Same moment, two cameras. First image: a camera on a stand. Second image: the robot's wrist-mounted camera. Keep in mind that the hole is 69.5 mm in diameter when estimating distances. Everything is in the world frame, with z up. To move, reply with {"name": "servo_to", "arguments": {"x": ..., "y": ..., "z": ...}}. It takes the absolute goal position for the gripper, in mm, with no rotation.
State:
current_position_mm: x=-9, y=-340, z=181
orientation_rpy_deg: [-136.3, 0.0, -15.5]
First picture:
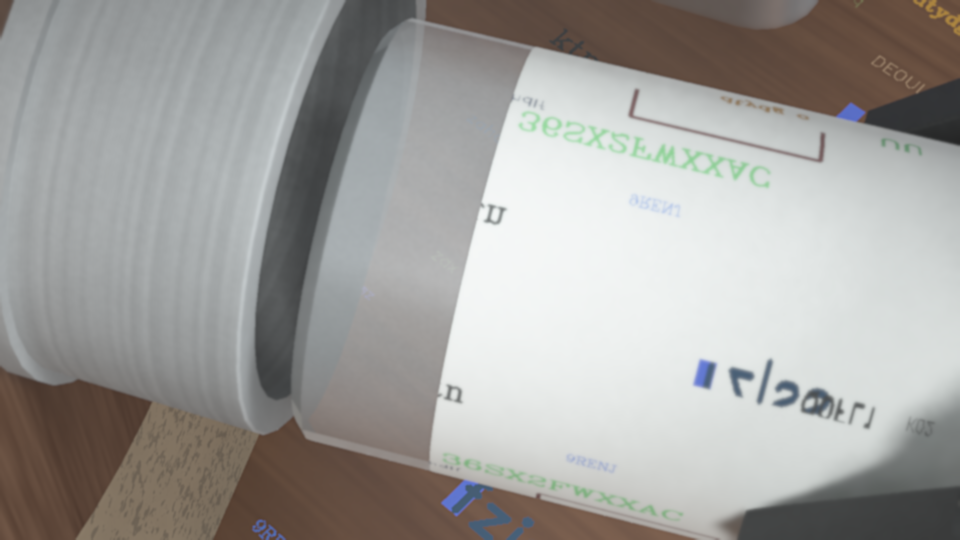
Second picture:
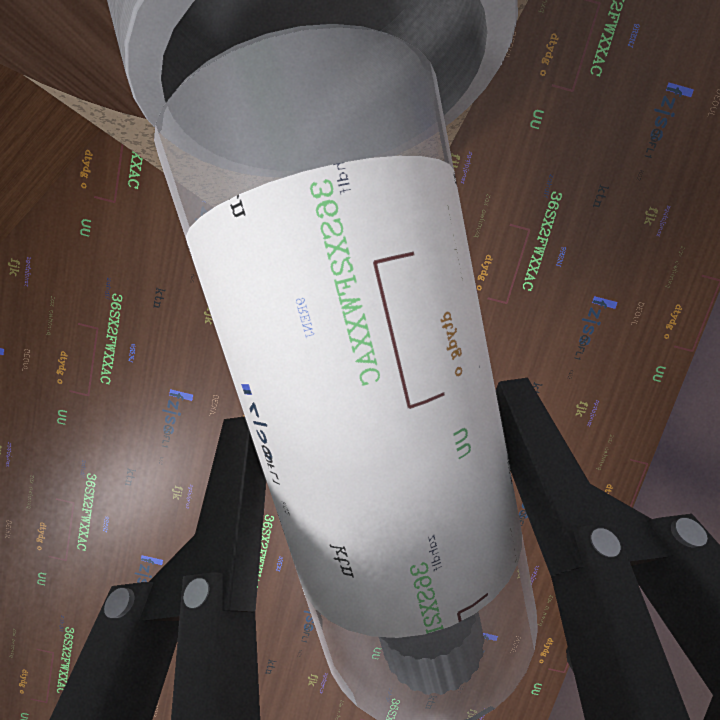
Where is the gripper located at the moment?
x=-9, y=-340, z=181
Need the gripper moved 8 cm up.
{"name": "servo_to", "arguments": {"x": -9, "y": -340, "z": 261}}
